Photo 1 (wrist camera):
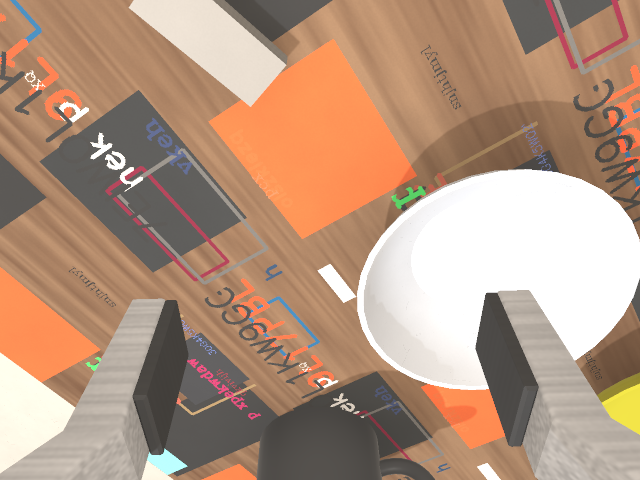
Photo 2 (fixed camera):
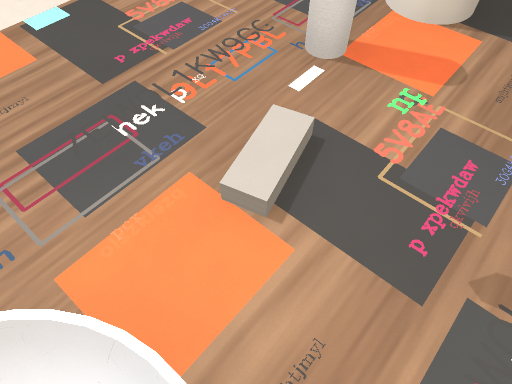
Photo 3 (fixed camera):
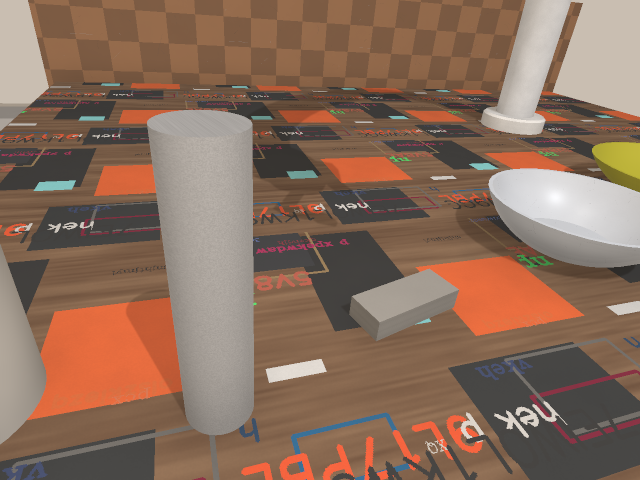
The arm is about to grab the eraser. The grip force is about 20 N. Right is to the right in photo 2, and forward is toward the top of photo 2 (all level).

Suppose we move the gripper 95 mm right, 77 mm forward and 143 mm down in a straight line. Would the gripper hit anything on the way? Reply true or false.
false
